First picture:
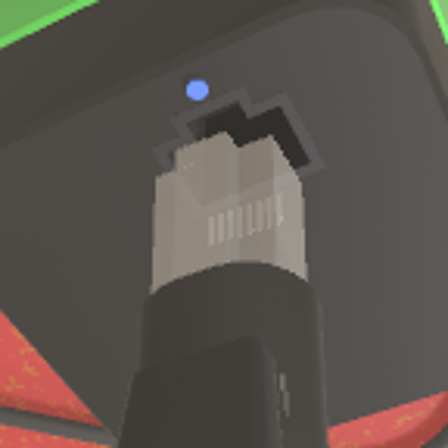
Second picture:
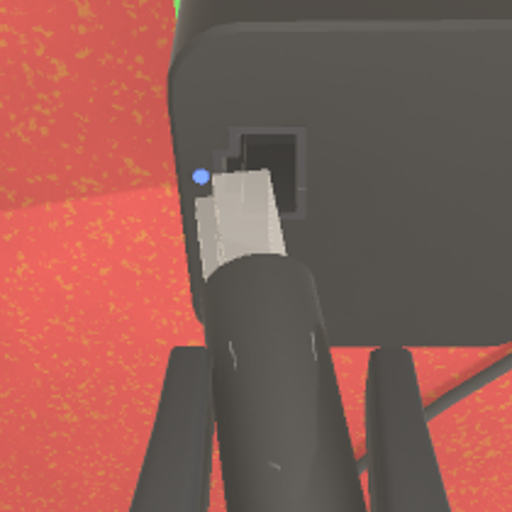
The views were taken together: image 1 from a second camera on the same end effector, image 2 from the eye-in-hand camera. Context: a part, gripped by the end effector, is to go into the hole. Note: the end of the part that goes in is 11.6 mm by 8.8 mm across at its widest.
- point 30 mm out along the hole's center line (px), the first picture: x=233, y=385
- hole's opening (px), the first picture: x=239, y=158
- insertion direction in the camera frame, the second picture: [0.02, -0.77, 0.64]
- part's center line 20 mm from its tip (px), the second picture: x=263, y=333
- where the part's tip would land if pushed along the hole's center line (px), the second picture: x=243, y=170
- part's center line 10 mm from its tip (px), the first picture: x=229, y=264
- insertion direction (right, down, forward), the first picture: [0.02, -0.77, 0.64]
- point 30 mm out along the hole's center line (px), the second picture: x=263, y=351
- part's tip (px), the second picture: x=241, y=208
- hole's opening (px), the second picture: x=268, y=175
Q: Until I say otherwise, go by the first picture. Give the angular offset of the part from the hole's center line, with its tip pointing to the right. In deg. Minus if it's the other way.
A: -1.5
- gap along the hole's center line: 7.4 mm
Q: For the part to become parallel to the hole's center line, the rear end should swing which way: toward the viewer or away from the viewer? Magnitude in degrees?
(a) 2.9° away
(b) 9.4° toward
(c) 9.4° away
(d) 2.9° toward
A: b
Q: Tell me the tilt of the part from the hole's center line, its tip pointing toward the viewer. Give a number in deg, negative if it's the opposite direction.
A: 9.4
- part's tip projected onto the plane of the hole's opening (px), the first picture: x=230, y=130
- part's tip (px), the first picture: x=229, y=178
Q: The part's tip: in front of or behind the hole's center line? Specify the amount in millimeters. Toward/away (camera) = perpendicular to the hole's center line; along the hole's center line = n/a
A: in front, 3.1 mm
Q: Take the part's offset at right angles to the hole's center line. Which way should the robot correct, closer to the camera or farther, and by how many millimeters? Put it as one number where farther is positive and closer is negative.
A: +3.1 mm
